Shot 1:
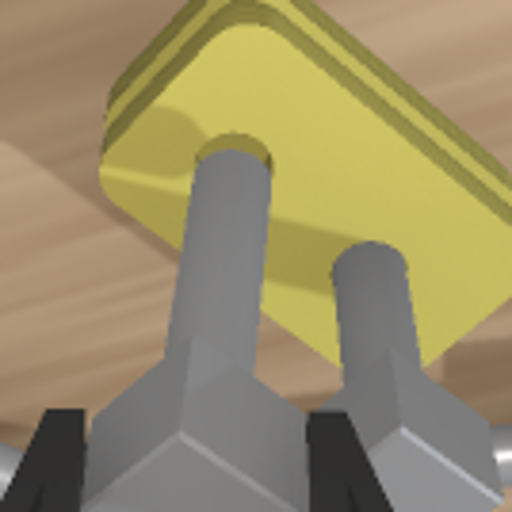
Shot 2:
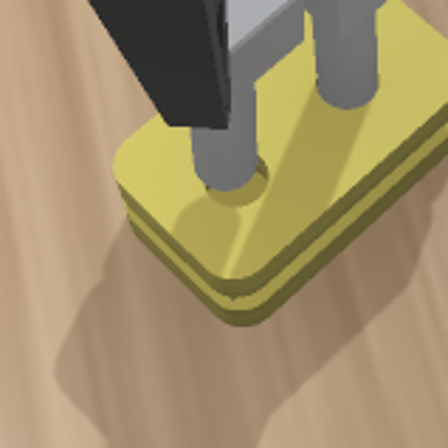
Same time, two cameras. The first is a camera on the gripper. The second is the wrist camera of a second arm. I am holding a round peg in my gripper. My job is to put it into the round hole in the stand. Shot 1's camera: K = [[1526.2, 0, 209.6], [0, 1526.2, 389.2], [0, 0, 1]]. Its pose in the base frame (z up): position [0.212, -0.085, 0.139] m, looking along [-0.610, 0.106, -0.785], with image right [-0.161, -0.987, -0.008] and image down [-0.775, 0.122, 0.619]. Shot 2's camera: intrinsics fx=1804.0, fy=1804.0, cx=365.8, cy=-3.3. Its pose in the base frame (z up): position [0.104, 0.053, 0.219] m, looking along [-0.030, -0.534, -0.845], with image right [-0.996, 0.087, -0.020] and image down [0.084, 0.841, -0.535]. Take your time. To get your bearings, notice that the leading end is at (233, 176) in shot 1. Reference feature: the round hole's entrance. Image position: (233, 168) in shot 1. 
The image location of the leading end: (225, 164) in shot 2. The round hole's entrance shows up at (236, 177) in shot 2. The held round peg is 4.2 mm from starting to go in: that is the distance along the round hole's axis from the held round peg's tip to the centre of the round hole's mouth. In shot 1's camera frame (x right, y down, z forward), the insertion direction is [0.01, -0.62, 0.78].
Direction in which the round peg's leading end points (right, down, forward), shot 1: [0.08, -0.67, 0.74]
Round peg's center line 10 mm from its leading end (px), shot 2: (223, 138)
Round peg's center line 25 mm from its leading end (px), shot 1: (216, 308)
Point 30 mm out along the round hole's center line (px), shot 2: (218, 78)
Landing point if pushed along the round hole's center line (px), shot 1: (233, 159)
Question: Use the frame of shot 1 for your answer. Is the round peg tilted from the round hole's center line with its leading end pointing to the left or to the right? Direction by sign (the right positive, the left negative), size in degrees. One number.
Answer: 4
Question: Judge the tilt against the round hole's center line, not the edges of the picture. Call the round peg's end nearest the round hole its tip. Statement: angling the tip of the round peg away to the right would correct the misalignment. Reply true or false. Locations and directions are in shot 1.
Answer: false
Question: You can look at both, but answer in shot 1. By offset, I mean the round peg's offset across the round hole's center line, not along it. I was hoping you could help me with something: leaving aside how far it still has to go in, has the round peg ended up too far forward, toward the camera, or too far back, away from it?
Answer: forward
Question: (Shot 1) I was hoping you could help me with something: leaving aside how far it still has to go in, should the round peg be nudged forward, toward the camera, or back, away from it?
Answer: back
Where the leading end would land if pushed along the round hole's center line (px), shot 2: (228, 177)
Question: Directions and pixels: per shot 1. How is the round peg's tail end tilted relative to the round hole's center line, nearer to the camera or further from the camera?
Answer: Further
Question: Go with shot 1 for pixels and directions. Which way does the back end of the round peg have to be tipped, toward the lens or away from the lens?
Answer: Toward the lens
